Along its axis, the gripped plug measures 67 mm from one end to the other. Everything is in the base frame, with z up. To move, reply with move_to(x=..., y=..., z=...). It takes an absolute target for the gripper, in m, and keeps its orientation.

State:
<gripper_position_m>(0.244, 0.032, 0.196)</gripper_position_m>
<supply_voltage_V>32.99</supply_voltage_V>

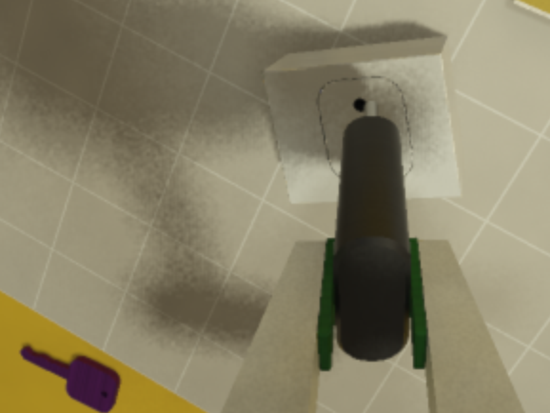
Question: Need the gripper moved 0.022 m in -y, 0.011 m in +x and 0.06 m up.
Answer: move_to(x=0.255, y=0.010, z=0.256)
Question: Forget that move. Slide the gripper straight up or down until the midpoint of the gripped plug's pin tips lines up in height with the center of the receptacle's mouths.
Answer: move_to(x=0.244, y=0.032, z=0.186)
